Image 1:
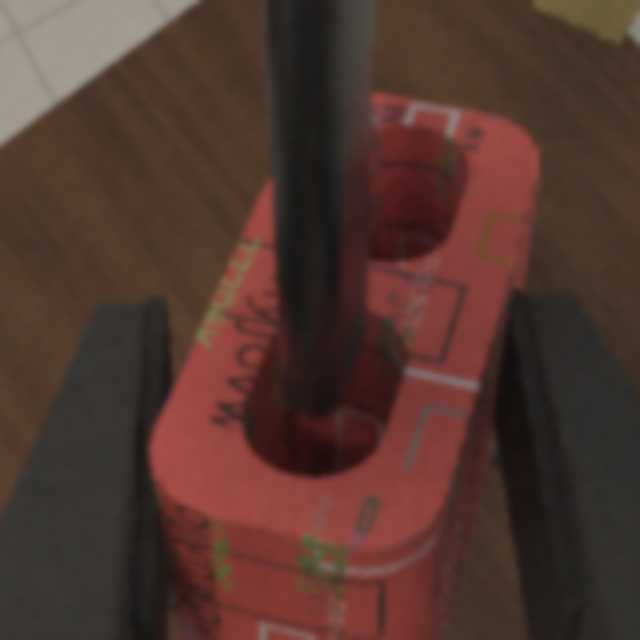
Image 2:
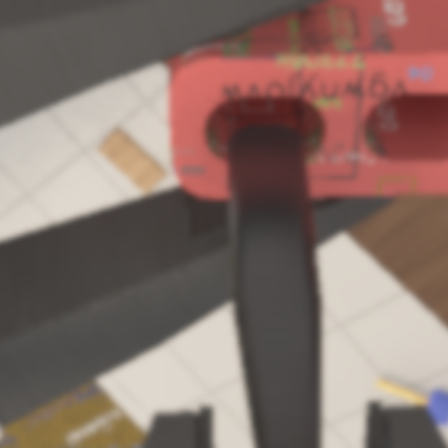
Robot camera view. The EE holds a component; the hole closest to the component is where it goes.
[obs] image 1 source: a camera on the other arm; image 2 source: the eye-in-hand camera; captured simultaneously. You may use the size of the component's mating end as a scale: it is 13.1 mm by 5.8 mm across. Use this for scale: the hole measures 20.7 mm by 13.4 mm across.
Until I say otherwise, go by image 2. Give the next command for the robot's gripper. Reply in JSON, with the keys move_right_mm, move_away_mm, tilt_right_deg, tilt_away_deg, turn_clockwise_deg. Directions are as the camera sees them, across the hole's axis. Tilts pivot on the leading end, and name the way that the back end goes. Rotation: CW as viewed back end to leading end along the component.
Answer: {"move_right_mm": 0.0, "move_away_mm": 0.0, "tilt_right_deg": 0, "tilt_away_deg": 0, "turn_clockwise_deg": 0}
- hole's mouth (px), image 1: (325, 386)
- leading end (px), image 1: (325, 385)
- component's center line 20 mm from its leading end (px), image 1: (323, 235)
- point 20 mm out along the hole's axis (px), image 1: (323, 236)
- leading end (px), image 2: (265, 131)
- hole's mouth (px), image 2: (265, 131)
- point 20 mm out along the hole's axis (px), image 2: (270, 201)
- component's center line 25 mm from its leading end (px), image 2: (271, 220)
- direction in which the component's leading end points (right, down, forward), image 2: [-0.04, -0.71, 0.70]
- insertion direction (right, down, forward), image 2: [-0.04, -0.71, 0.70]
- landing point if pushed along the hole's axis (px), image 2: (265, 131)
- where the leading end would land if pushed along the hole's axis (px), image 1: (325, 386)
